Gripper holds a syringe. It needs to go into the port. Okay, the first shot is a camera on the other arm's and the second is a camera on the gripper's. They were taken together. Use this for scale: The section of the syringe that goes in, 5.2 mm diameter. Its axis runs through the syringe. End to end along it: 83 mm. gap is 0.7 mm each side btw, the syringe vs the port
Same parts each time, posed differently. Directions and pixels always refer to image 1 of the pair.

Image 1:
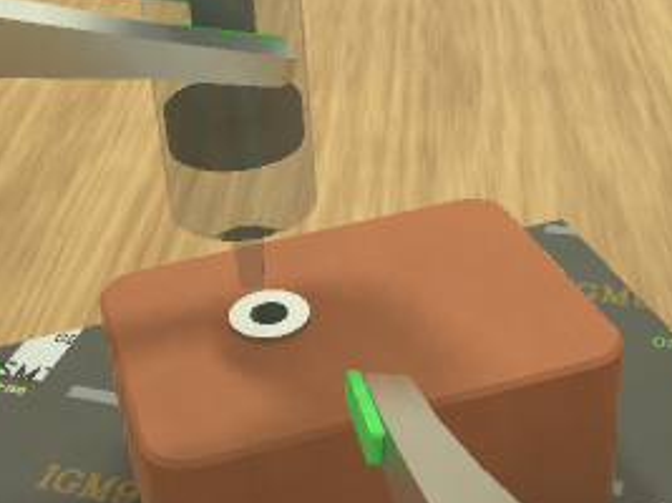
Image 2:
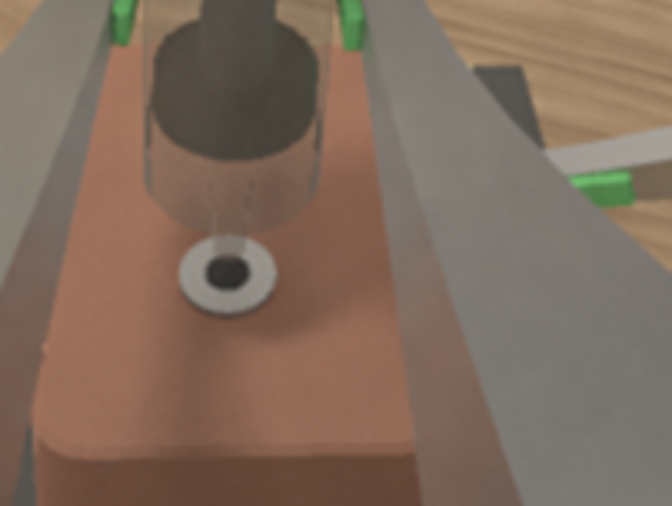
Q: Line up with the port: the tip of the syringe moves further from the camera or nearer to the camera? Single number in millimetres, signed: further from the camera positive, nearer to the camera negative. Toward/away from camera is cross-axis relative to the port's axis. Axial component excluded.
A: 0

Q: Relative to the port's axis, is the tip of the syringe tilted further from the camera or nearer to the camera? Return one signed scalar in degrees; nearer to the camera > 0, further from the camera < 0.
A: 0

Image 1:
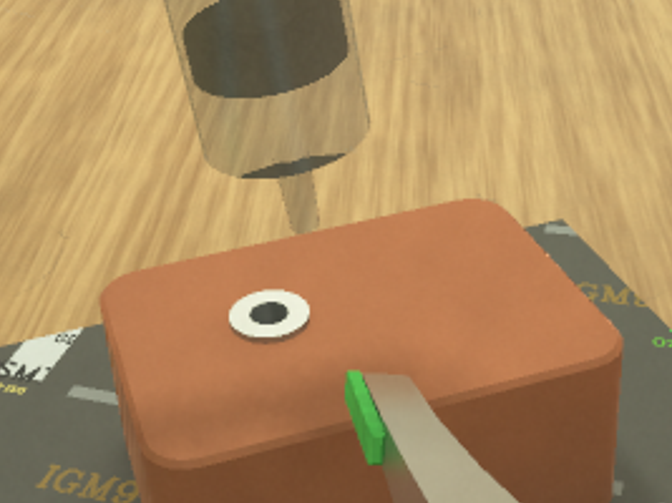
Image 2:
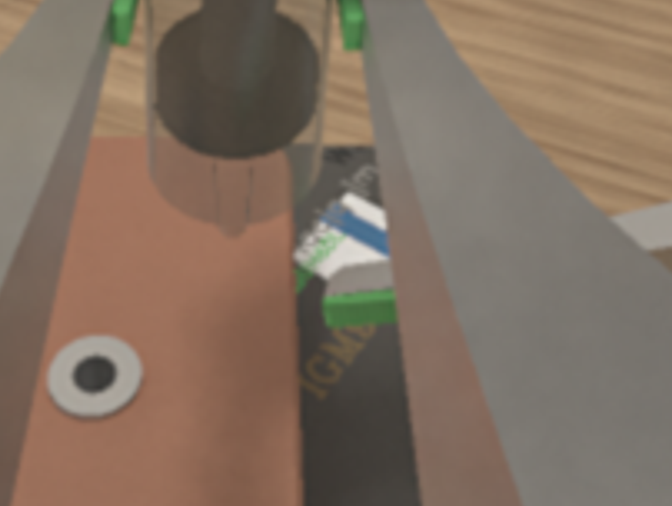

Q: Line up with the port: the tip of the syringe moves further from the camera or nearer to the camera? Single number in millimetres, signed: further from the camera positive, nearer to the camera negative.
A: 18

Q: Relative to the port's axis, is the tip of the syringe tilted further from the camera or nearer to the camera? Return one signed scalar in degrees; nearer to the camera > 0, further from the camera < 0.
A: -1
